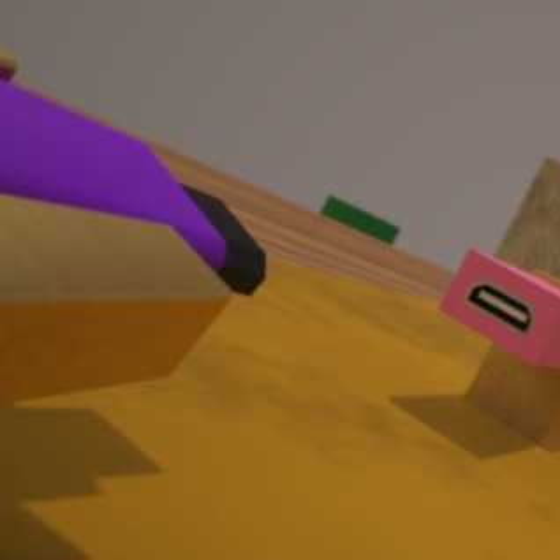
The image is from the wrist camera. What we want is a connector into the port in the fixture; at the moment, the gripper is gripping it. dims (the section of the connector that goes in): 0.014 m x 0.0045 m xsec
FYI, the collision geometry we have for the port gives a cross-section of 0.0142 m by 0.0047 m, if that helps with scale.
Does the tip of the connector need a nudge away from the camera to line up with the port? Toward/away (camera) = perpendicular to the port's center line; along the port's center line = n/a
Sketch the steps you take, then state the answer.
Tip at [231, 241], port at [501, 305]
Gap along the axis ≈ 69.8 mm
Pushed straight in, it lands at [475, 304]
Its miss has a component of 25.5 px away from the camera
Scale that way ≈ 4.66 px/mm
Offset = 25.5 / 4.66 = 5.5 mm
Answer: No
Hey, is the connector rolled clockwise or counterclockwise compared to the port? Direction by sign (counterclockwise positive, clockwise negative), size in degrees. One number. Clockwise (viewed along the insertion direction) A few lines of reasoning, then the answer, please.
Across its tip, its midline runs from [219, 256] to [244, 226]
Matched to the port, that would run from [222, 259] to [241, 223]
So it's rolled about 15° clockwise
Answer: -15
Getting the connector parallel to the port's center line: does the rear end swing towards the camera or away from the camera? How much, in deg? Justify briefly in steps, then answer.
If it were straight, the connector would be seen about 41° from end-on
It's seen about 45° from end-on
Its rear end leans 45 - 41 = 4° away from the camera, so its tip points towards the camera
Answer: Towards, 4°
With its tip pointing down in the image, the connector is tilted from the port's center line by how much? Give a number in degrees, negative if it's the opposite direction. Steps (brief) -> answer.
Tip at [231, 241]
20 mm back along its center line: [63, 183]
If it were straight, that would be at [70, 199]
The difference has a component of 13.5 px up in the image
At about 11.51 px/mm, that's 13.5 / 11.51 = 1.2 mm
Its rear end leans asin(1.2 / 20) = 3° that way, so its tip points down in the image
Answer: 3
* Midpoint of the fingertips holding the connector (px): [59, 184]
